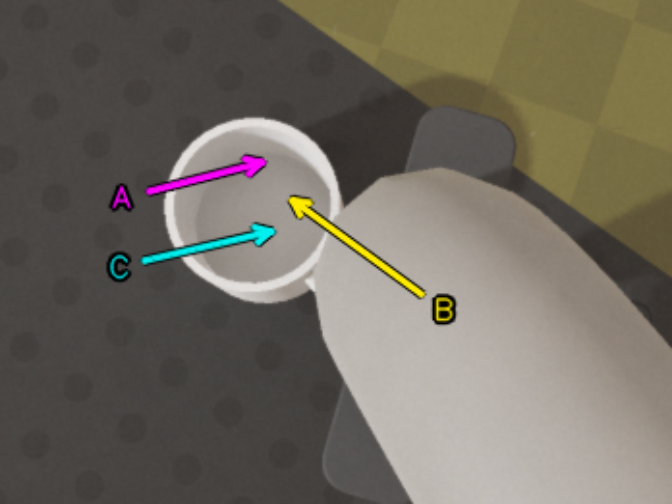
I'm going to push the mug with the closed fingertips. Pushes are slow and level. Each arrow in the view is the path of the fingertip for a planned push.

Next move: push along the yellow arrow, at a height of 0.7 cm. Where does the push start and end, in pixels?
From (421, 294) to (292, 200)

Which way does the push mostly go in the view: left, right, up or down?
left

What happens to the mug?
It slides, and turns counterclockwise by about 20° (seen from above).
